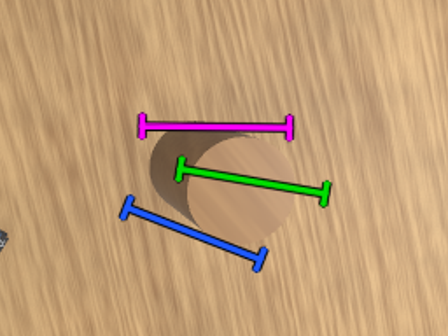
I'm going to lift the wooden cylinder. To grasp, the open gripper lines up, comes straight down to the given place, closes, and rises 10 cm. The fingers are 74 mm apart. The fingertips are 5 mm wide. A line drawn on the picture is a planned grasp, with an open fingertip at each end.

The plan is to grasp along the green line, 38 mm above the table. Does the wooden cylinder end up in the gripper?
No
